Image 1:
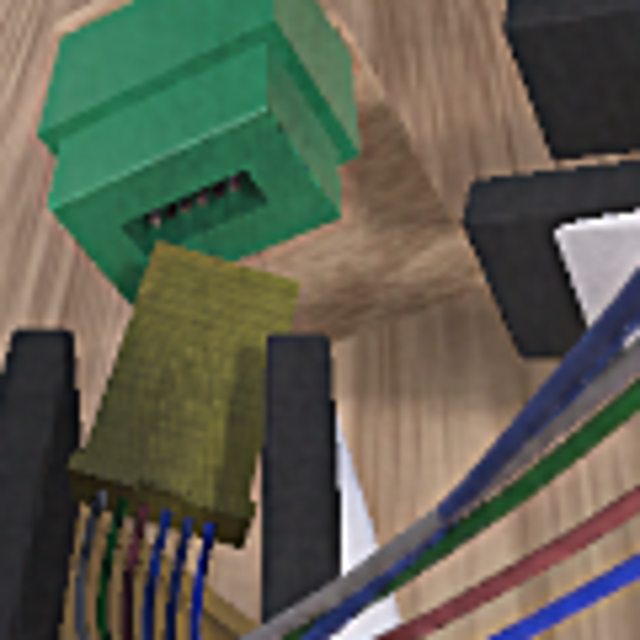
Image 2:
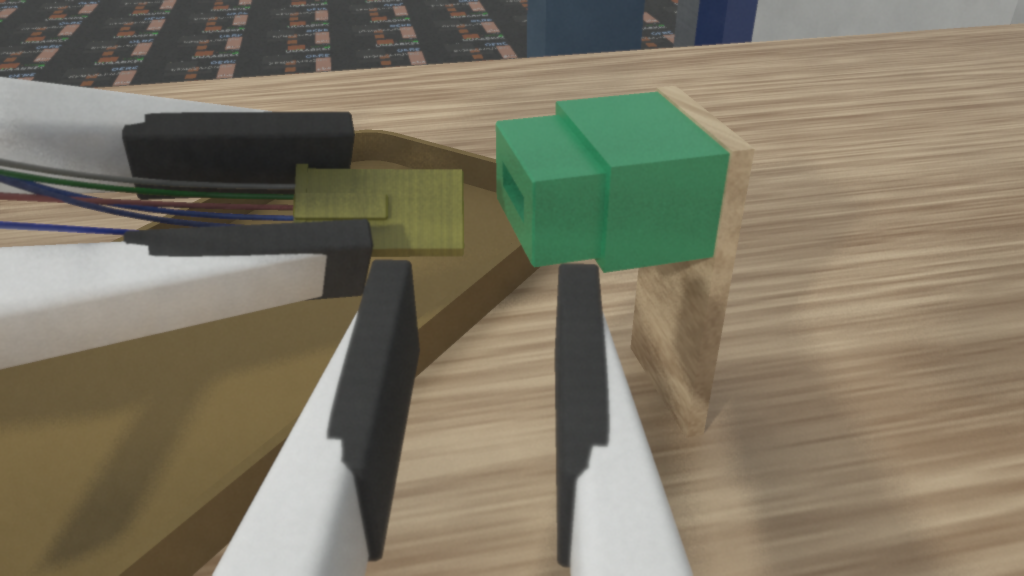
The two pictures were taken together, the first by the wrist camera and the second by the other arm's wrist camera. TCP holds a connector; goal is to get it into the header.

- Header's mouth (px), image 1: (193, 214)
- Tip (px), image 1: (225, 274)
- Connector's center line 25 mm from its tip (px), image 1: (168, 468)
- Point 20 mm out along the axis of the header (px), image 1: (184, 345)
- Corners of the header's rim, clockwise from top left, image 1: (119, 225), (245, 169), (270, 203), (145, 257)
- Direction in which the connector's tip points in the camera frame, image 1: [0.21, -0.74, 0.64]
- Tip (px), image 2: (463, 213)
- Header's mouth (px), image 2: (512, 191)
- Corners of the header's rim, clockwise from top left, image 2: (502, 160), (524, 197), (523, 223), (502, 185)
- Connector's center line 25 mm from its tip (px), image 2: (322, 212)
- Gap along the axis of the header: 10.1 mm
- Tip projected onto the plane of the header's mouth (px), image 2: (517, 206)
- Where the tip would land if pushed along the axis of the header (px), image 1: (228, 211)

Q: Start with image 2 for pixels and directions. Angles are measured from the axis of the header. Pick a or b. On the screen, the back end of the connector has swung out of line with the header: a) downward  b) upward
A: b

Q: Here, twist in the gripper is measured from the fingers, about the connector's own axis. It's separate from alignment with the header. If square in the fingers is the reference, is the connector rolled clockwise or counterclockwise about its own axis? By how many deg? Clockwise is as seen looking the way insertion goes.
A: Clockwise, 10°

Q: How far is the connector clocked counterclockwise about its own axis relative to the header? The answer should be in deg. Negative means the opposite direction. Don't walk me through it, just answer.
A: -41

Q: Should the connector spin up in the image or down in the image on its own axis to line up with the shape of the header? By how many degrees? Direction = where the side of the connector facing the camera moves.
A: Up, 41°

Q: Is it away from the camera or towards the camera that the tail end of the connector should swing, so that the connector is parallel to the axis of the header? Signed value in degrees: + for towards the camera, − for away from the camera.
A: +8

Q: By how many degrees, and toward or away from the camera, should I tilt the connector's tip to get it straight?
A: 8 degrees, away from the camera.
